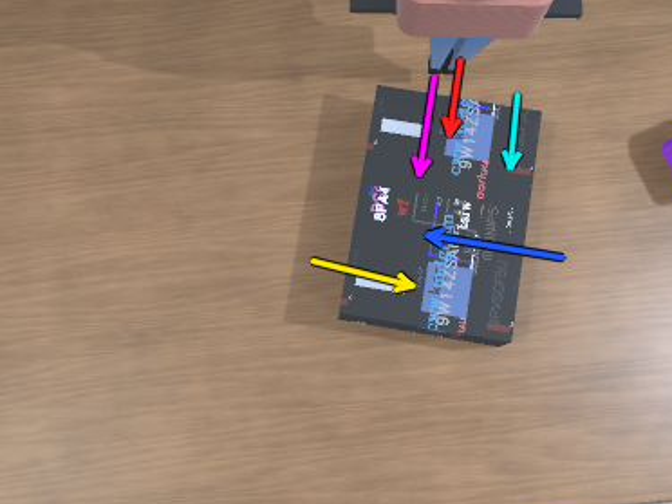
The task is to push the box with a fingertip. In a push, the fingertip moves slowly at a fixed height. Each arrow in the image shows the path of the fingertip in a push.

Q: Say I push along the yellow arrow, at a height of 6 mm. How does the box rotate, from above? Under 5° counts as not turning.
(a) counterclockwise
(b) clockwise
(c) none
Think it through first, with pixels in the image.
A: The push goes from (313, 261) to (412, 285).
In the image, it goes mostly right.
The center of mass is at (438, 216). Projected to the push's height, it's at (435, 221).
The push's line passes below the center of mass.
Pushing right, below the center of mass, turns it counterclockwise.
Answer: a
